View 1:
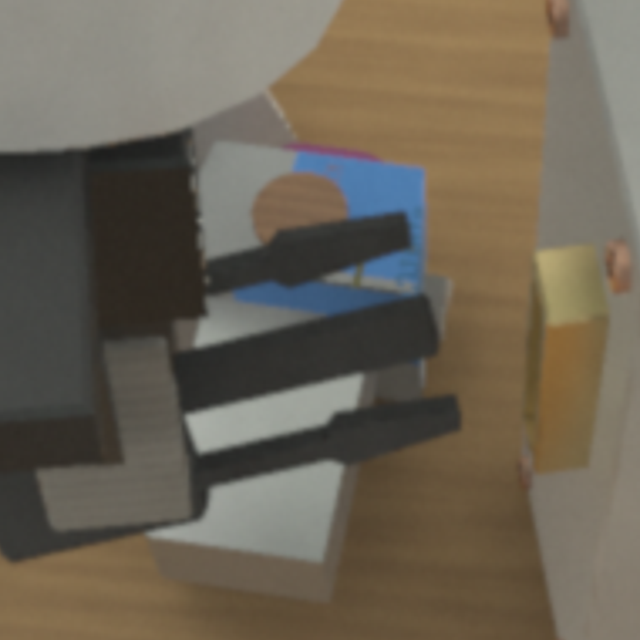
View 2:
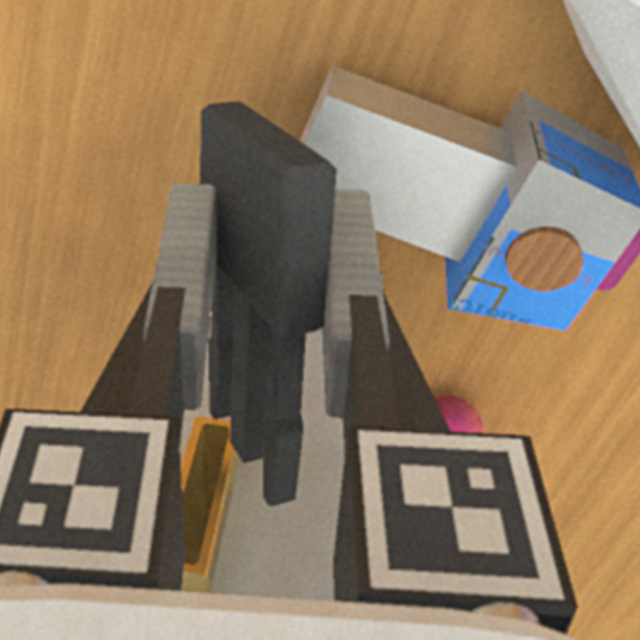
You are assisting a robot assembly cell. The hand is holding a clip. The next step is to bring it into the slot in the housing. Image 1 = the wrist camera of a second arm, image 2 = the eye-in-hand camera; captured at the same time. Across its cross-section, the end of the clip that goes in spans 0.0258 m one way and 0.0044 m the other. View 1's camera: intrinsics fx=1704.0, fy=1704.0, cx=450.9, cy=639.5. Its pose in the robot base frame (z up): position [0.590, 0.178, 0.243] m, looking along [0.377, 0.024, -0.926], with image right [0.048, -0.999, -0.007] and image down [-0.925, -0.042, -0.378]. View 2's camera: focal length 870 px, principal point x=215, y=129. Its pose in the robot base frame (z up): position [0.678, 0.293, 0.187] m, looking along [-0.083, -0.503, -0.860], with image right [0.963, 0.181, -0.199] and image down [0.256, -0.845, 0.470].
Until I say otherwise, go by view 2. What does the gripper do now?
Swing the clip's tail end 3° left and 10° closer to the camera, pivoting on its tip. Roll it 34° clockwise, as seen from its tail end. Shift the clip 0.008 m left and 0.001 m farther from the camera. Then slide it straight in.

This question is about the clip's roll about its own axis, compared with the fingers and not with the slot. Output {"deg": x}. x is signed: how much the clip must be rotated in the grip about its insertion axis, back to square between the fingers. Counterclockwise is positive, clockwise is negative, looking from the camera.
{"deg": -26}

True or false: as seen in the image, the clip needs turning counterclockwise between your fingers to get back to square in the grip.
False

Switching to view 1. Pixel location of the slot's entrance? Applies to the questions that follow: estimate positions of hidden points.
x=532, y=371

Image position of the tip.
x=434, y=323

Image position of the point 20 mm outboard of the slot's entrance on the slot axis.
x=333, y=400

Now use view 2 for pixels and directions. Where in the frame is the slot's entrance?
x=200, y=488

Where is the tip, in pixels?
x=249, y=452

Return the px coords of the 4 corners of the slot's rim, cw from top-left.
x=202, y=422, x=230, y=426, x=197, y=565, x=164, y=560

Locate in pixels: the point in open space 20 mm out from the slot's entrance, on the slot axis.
x=195, y=395

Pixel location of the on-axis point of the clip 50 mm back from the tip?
x=262, y=143

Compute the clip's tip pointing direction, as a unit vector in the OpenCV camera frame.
[-0.02, 0.95, 0.31]

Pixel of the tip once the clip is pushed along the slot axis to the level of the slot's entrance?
x=249, y=490

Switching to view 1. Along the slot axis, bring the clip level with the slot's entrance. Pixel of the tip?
x=518, y=311

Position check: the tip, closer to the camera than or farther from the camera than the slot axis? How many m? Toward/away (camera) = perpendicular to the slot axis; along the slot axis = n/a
Farther, 0.005 m

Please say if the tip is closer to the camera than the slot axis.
No
